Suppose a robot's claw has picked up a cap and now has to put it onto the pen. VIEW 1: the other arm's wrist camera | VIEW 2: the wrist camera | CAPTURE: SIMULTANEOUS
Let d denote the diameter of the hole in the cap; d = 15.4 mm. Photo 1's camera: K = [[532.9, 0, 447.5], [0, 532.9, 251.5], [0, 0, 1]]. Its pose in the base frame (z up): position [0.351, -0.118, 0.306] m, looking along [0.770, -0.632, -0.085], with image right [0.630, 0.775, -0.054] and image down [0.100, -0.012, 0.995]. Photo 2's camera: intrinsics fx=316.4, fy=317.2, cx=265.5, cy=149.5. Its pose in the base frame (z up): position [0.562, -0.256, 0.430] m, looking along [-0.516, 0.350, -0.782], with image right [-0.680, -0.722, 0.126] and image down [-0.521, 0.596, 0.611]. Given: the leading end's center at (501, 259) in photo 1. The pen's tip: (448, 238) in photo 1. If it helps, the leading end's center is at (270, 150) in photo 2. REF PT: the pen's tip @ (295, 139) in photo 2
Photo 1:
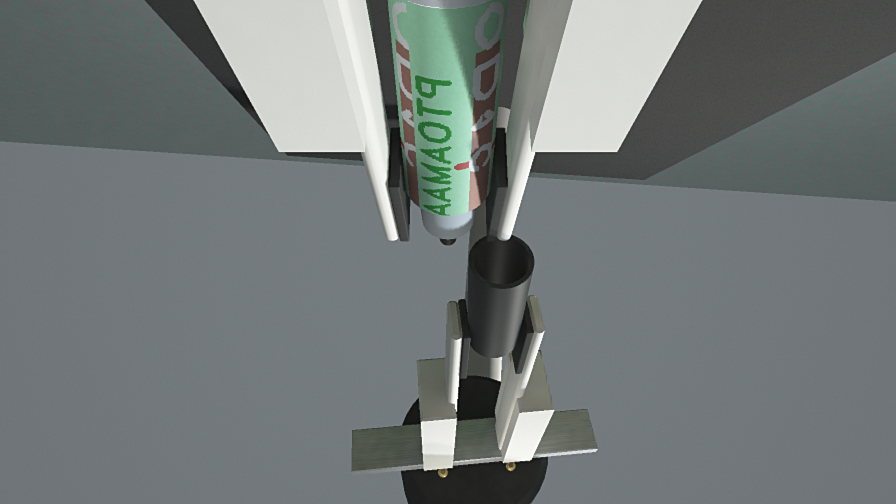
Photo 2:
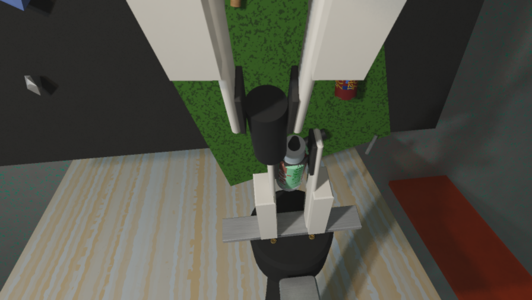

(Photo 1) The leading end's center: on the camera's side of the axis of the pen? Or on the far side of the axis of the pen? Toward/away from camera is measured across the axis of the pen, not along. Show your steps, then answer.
Photo 1: leading end at (501, 259), pen at (448, 238)
Photo 2: leading end at (270, 150), pen at (295, 139)
Let g be the gap along the axis, d the offset away from photo 1's camera, and s the offset to the right in photo 1
s ≈ 14.8 mm
In photo 1 it looks 5.5 mm out along the axis: 0.6 g - 0.8 d + 0.07 s = 5.5
In photo 2 it looks -7.9 mm out along the axis: 0.39 g + 0.86 d - 0.32 s = -7.9
Solving: g = 1.6 mm, d = -4.4 mm
Answer: Camera's side
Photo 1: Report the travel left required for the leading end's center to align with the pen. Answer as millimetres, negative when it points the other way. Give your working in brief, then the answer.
Leading end at (501, 259), pen at (448, 238)
Gap along the axis ≈ 1.6 mm
Pushed straight on, it lands at (501, 256)
Its miss has a component of 55.0 px right
Scale that way ≈ 3.71 px/mm
Offset = 55.0 / 3.71 = 14.8 mm
Answer: 14.8
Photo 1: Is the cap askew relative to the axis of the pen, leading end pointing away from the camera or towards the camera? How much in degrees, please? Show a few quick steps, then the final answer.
Leading end at (501, 259)
30 mm back along its center line: (495, 309)
If it were straight, that would be at (493, 313)
The difference has a component of 3.9 px away from the camera
At about 2.78 px/mm, that's 3.9 / 2.78 = 1.4 mm
Its tail end leans asin(1.4 / 30) = 3° that way, so its leading end points towards the camera
Answer: Towards, 3 deg
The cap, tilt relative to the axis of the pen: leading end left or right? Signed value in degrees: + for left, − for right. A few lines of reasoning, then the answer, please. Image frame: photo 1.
Leading end at (501, 259)
30 mm back along its center line: (495, 309)
If it were straight, that would be at (493, 313)
The difference has a component of 1.6 px right
At about 3.17 px/mm, that's 1.6 / 3.17 = 0.5 mm
Its tail end leans asin(0.5 / 30) = 1° that way, so its leading end points left
Answer: 1
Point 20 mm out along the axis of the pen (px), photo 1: (448, 278)
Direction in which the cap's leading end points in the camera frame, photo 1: [-0.02, -0.54, -0.84]
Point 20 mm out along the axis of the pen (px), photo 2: (297, 123)
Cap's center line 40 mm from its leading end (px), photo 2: (266, 113)
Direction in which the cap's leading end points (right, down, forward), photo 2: [0.05, 0.40, 0.92]
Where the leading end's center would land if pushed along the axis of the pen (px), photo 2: (270, 151)
